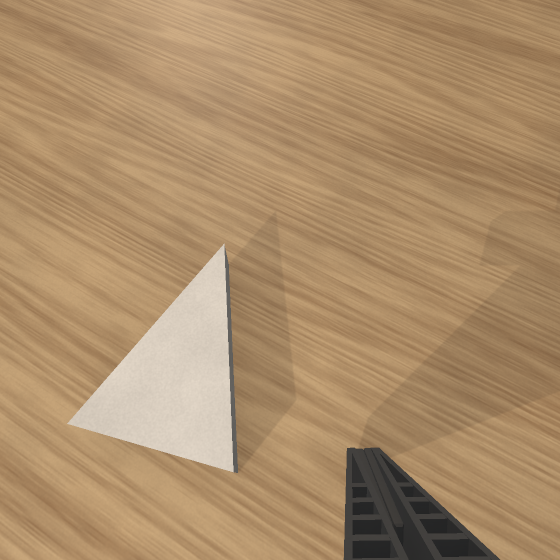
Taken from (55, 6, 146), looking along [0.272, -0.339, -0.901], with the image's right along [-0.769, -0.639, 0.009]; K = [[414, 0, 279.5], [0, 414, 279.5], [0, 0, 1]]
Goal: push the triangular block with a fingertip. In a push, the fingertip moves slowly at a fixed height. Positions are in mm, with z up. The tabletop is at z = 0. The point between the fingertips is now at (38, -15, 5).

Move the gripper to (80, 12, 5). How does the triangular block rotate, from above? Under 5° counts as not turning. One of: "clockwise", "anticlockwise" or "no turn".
clockwise

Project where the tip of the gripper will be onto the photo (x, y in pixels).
(205, 438)

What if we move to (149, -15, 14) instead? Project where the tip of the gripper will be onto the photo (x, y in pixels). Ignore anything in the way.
(117, 248)

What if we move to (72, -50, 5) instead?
(338, 314)
